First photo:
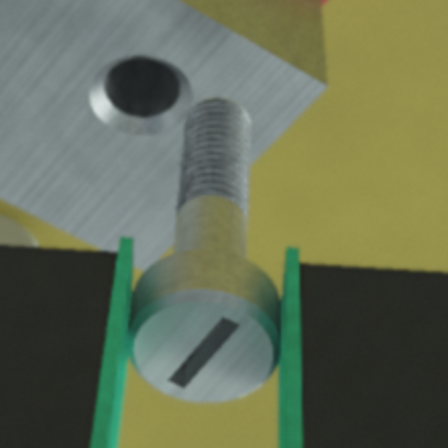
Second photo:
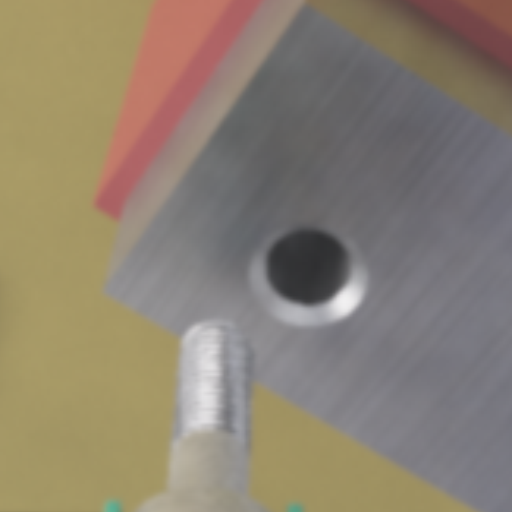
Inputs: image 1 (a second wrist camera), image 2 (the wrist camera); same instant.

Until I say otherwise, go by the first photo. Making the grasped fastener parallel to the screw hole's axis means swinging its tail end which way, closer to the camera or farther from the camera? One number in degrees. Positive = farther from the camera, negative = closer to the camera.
4

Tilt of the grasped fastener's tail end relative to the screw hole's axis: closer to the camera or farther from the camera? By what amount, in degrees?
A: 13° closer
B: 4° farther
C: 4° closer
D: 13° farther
C

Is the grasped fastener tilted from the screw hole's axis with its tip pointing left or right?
right

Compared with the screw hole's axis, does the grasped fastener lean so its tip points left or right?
right

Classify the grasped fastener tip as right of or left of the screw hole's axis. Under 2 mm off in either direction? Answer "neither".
right

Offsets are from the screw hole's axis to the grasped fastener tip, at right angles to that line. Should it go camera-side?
No.

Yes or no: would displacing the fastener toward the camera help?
No
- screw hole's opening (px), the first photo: (141, 96)
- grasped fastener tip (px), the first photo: (217, 122)
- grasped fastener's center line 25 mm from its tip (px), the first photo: (205, 317)
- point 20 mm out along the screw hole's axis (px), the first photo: (128, 246)
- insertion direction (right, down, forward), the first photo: [0.03, -0.60, 0.80]
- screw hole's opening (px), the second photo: (308, 275)
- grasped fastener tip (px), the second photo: (217, 349)
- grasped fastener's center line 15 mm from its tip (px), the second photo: (209, 468)
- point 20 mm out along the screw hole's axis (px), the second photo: (303, 407)
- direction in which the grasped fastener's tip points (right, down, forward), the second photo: [0.06, -0.54, 0.84]
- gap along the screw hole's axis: 7.1 mm
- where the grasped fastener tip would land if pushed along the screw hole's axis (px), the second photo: (222, 305)
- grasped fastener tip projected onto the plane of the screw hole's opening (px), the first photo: (218, 73)
